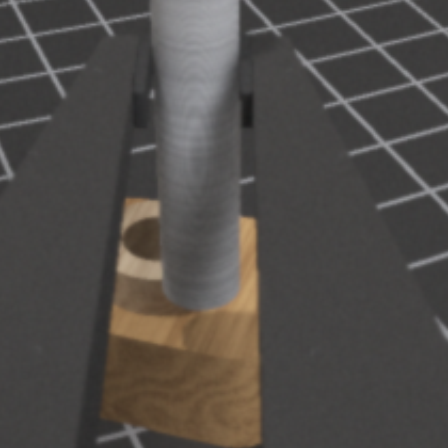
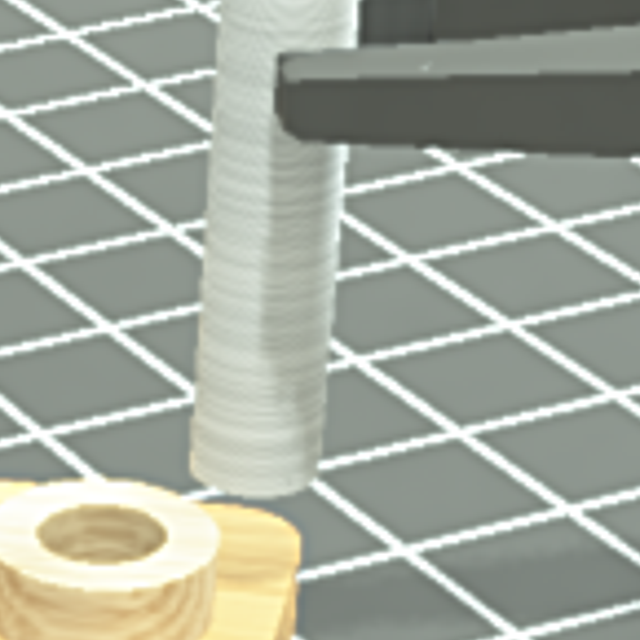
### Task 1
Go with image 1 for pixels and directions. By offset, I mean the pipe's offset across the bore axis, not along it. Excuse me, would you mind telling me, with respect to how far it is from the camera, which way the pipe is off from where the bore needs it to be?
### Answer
Too near the camera
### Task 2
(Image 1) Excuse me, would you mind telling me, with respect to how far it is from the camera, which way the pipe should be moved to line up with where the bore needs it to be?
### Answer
Farther from the camera
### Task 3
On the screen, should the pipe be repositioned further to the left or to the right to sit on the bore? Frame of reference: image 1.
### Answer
It should be repositioned further to the left.
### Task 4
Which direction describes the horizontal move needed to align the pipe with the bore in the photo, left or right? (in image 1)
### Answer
Left
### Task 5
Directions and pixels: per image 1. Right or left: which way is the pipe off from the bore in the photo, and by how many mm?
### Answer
Right, 8 mm
